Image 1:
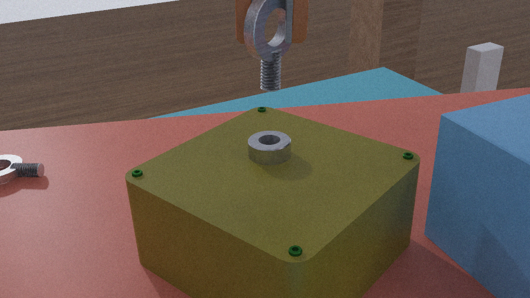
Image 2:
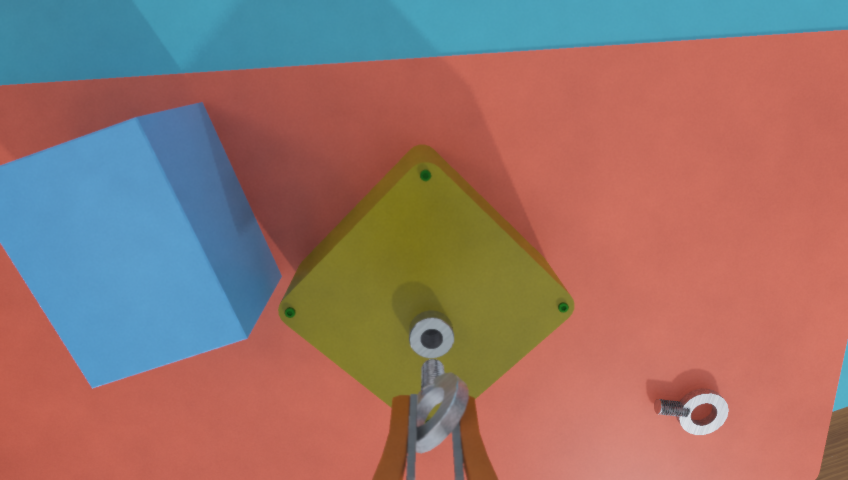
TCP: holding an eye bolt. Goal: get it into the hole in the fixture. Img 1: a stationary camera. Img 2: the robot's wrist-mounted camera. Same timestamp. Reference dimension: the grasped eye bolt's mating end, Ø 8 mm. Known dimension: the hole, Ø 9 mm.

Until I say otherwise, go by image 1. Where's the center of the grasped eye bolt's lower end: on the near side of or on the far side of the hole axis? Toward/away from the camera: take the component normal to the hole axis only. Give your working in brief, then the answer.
Image 1: leading end at [270, 88], hole at [269, 139]
Image 2: leading end at [432, 368], hole at [431, 339]
Let g be the gap along the axis, d the offset away from image 1's camera, and s the offset to the right in image 1
s ≈ 0.9 mm
In image 1 it looks 19.9 mm out along the axis: 0.89 g + 0.46 d = 19.9
In image 2 it looks 10.0 mm out along the axis: 0.49 g + 0.86 d - 0.15 s = 10.0
Solving: g = 23.1 mm, d = -1.4 mm
=> Near side
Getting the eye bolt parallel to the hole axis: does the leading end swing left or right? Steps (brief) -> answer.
Leading end at [270, 88]
30 mm back along its center line: [272, 10]
If it were straight, that would be at [268, 10]
The difference has a component of 3.3 px right
At about 2.78 px/mm, that's 3.3 / 2.78 = 1.2 mm
Its tail end leans asin(1.2 / 30) = 2° that way, so its leading end points left
=> Right
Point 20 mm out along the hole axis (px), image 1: [268, 94]
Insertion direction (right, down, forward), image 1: [0.02, 0.88, 0.47]
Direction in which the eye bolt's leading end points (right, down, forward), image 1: [-0.02, 0.88, 0.47]
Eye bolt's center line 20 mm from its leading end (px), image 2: [433, 402]
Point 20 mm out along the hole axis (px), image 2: [434, 366]
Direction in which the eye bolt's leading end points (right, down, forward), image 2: [0.00, -0.32, 0.95]
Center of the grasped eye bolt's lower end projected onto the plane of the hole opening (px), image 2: [429, 335]
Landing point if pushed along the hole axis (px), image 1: [271, 141]
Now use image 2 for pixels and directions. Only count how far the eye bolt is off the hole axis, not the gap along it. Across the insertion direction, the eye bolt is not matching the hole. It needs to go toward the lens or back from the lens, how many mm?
Back from the lens, 1.5 mm.
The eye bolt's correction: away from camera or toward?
Away from the camera.
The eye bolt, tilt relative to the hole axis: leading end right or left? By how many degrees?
2° right
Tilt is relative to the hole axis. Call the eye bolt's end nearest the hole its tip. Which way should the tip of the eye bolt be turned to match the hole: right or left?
Left
